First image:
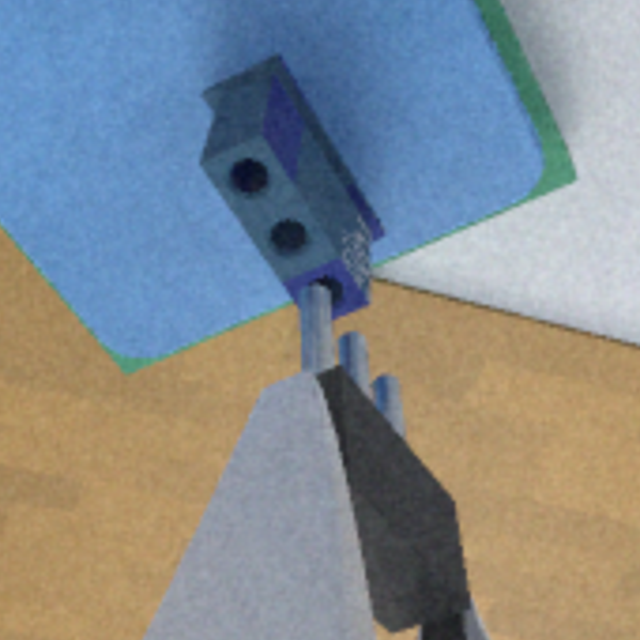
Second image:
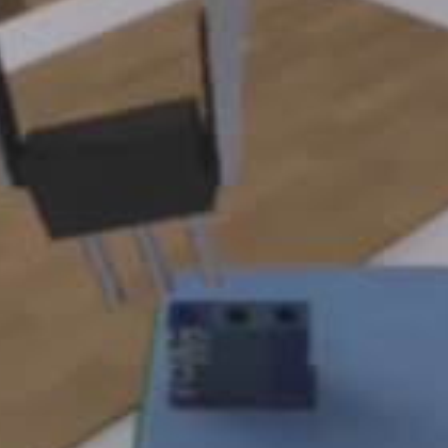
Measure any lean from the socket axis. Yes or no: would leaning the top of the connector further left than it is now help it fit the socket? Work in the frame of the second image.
no
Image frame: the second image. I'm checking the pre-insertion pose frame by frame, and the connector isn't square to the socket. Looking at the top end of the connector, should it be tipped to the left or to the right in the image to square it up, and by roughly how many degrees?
To the right, about 10°
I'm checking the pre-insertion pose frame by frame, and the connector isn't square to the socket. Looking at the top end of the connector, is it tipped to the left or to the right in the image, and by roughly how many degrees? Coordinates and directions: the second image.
To the left, about 10°
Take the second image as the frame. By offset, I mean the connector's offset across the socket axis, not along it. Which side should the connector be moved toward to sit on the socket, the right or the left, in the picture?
right
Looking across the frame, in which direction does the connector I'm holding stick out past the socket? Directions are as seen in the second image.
To the left.
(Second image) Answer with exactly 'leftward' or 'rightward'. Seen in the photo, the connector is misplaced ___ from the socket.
leftward
